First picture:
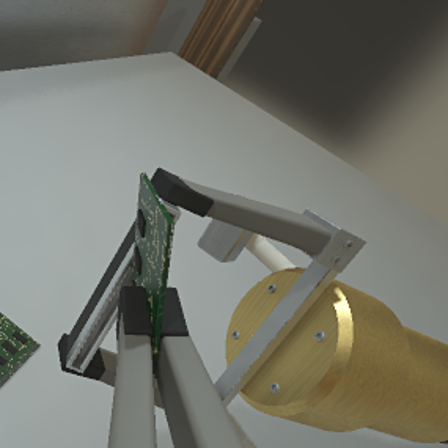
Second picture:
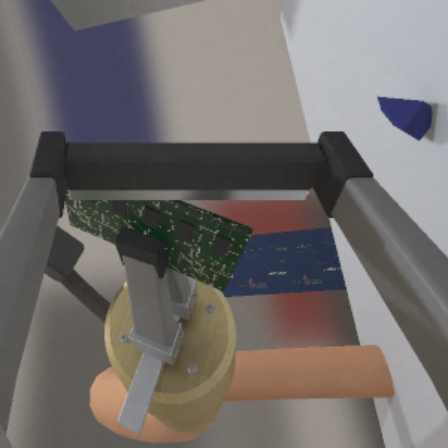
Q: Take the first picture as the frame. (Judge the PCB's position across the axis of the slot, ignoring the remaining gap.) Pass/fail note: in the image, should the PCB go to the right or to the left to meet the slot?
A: To the left

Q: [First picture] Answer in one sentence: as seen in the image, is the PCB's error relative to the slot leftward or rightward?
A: Its error is rightward.

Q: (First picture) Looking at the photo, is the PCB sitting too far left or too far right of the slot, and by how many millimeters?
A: Too far right, 8 mm

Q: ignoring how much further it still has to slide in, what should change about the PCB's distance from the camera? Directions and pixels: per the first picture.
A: make it farther

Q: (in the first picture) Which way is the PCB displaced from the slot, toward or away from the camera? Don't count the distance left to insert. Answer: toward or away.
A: toward

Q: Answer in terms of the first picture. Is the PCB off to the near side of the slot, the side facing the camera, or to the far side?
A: near

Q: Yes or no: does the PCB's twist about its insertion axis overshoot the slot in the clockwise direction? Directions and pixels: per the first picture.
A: No

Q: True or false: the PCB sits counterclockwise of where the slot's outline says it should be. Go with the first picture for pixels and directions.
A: True.

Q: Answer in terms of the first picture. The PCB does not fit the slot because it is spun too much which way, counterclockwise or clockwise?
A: counterclockwise
